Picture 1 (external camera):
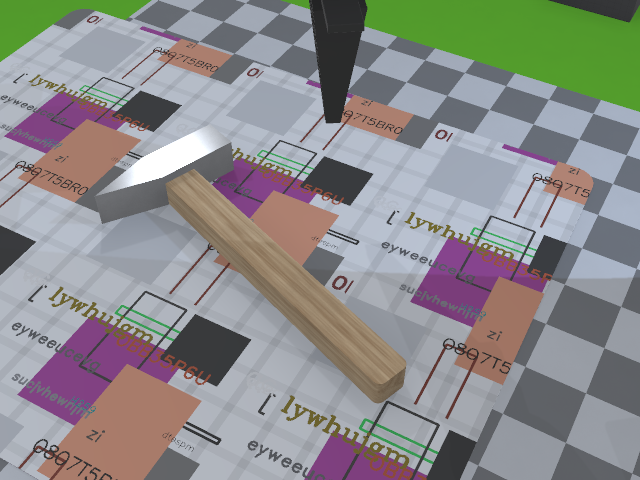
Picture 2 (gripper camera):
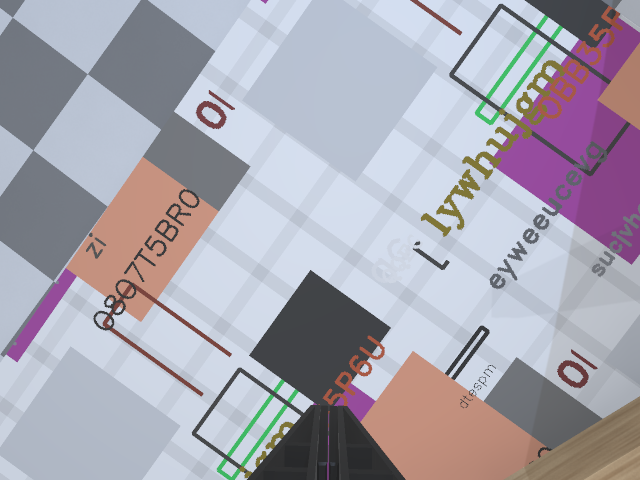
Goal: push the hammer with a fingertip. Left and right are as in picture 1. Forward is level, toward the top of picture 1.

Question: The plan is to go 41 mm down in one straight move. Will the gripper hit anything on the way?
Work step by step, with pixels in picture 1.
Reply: Path of the gripper's tip: (332, 119) to (331, 159)
Height above the table: 69 mm to 28 mm
Nothing is in the way.
Answer: No.
